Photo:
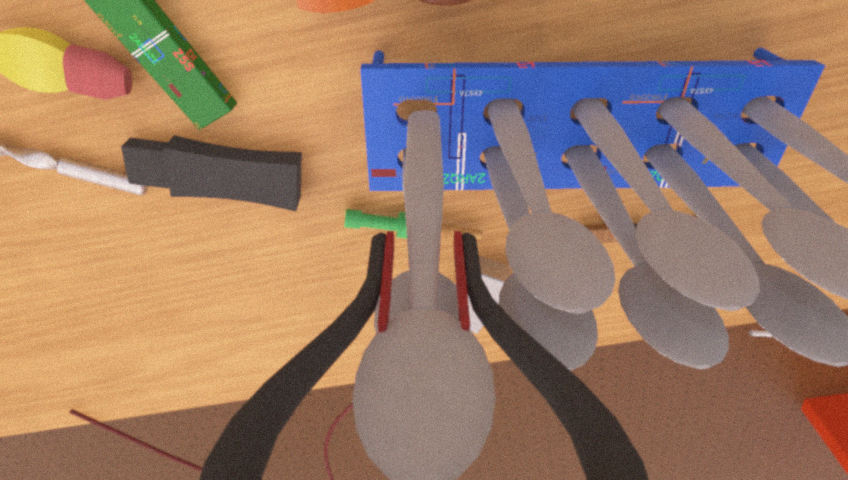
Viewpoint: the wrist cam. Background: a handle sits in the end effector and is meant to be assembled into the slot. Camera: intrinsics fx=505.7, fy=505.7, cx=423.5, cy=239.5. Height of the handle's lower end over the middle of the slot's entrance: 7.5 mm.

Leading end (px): (423, 115)
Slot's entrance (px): (416, 113)
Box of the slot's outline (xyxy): [395, 99, 437, 127]
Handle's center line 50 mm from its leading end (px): (423, 177)
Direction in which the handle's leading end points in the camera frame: [0.00, -0.60, 0.80]
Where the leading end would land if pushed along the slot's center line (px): (423, 108)
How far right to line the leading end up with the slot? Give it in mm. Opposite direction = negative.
-2.9
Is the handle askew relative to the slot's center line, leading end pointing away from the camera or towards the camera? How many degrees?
Away, 0.1°
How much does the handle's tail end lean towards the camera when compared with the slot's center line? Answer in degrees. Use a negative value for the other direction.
+0.1
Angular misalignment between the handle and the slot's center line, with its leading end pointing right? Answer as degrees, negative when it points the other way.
+1.4
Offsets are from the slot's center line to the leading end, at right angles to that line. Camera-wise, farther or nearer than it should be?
Nearer
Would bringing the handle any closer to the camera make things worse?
Yes
